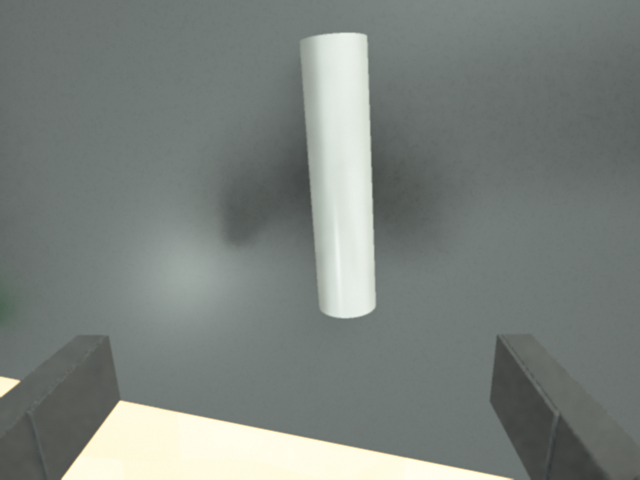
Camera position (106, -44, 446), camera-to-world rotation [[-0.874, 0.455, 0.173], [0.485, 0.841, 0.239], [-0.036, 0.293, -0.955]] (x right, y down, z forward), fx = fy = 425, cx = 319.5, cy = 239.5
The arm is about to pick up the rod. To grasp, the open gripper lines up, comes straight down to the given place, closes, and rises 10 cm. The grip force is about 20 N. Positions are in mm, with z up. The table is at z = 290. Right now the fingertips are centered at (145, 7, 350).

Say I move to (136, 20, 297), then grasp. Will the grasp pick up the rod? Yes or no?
Yes
